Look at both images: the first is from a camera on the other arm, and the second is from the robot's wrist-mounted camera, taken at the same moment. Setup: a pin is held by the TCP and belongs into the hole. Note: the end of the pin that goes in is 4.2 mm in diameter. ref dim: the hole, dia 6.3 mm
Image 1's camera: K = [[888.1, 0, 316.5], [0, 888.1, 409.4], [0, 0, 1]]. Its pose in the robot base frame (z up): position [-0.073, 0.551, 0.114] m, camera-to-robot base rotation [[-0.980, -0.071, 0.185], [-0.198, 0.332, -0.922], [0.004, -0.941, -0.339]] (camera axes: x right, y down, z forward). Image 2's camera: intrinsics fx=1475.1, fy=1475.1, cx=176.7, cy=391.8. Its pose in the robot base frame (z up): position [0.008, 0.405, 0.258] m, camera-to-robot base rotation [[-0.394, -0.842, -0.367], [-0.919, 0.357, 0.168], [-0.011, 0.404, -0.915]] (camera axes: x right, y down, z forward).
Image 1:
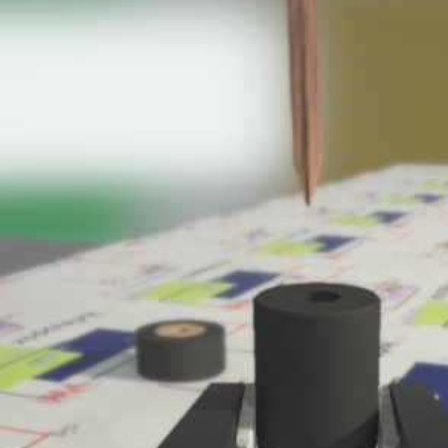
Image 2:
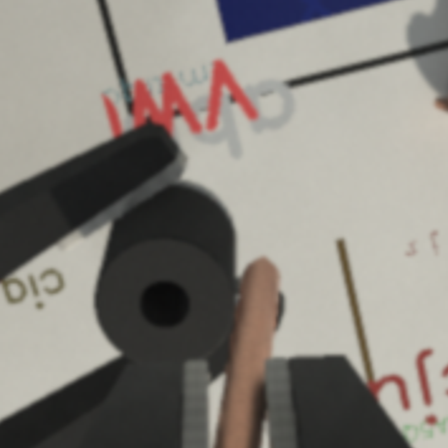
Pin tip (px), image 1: (308, 205)
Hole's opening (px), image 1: (316, 296)
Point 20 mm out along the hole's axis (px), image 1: (316, 144)
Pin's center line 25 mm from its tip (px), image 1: (302, 22)
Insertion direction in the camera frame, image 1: [0.00, 0.93, 0.37]
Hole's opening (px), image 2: (164, 304)
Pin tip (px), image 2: (264, 258)
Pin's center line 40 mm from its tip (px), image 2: (243, 408)
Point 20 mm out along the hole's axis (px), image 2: (156, 369)
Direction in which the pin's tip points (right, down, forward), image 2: [0.10, -0.42, 0.90]
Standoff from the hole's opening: 0.99 cm
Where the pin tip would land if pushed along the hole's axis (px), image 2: (262, 230)
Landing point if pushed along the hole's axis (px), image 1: (308, 271)
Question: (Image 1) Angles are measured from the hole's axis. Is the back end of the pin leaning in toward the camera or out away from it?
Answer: toward
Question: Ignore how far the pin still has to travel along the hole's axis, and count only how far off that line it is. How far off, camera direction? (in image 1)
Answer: 15.3 mm too far from the camera.
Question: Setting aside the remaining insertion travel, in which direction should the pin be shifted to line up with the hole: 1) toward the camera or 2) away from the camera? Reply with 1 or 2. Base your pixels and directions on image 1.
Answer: 1
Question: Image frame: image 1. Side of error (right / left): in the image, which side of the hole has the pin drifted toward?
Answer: Left
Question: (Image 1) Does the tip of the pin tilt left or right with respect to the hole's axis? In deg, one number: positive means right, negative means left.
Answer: 1.8
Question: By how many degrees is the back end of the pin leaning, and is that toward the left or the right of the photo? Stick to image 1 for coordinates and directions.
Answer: 1.8°, toward the left.
